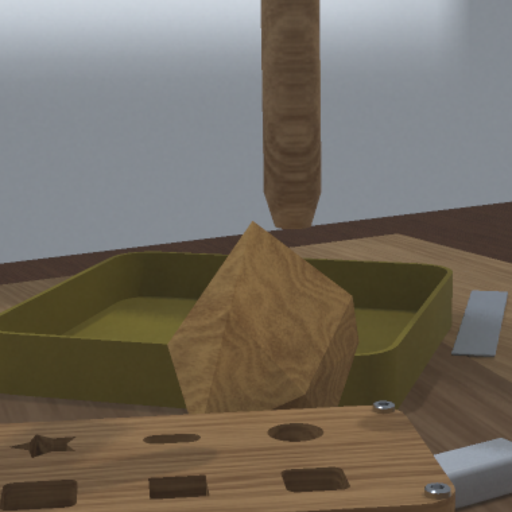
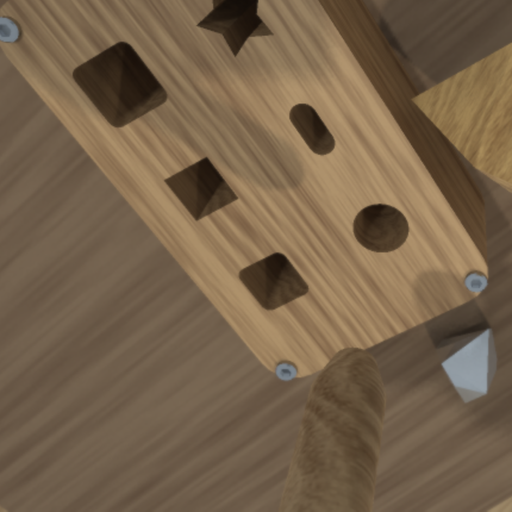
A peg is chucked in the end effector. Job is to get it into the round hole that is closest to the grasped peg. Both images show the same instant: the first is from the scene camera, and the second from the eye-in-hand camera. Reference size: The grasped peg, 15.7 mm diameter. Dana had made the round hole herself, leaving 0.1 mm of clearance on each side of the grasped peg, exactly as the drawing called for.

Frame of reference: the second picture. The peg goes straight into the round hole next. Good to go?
Yes. It's lined up and straight, so guide it straight in.
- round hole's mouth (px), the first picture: (295, 432)
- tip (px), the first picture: (292, 225)
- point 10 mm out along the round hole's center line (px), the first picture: (295, 398)
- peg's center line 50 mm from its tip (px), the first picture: (290, 40)
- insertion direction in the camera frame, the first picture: [0.02, 0.98, 0.18]
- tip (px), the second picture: (353, 366)
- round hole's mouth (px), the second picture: (380, 228)
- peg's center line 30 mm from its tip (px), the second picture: (332, 476)
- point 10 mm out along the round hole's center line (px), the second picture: (377, 247)
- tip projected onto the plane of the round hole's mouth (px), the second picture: (380, 228)
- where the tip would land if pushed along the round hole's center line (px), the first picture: (295, 432)
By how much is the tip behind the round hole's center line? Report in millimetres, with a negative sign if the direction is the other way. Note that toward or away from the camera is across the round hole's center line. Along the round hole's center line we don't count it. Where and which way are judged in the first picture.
-0.1
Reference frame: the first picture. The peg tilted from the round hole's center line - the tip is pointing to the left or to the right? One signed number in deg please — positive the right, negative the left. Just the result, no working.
0
